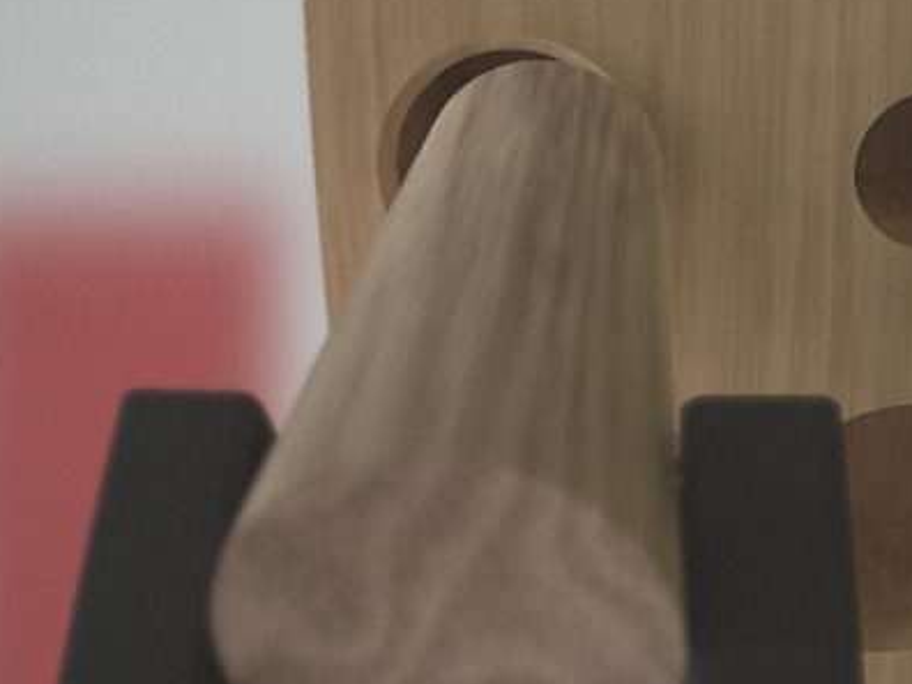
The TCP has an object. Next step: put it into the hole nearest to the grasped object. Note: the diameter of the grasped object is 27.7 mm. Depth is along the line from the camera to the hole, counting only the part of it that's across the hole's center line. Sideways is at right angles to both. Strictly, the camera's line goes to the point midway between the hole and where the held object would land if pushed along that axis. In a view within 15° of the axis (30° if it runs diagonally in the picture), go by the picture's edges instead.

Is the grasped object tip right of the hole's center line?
Yes
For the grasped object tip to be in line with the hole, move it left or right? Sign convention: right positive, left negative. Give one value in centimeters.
-0.38
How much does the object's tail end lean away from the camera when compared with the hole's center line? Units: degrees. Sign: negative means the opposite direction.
4
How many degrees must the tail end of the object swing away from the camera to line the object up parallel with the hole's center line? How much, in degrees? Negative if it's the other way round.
-4
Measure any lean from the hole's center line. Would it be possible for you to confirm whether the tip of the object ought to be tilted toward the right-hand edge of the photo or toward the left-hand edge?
It ought to be tilted toward the right-hand edge.
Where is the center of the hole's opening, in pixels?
[510, 170]
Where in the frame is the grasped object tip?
[542, 176]
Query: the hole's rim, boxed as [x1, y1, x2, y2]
[393, 53, 629, 281]
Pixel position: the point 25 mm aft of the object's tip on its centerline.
[523, 265]
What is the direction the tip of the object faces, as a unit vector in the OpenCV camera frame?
[0.00, -0.40, 0.92]
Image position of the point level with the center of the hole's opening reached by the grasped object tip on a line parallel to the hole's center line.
[544, 170]
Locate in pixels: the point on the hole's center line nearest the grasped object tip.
[508, 176]
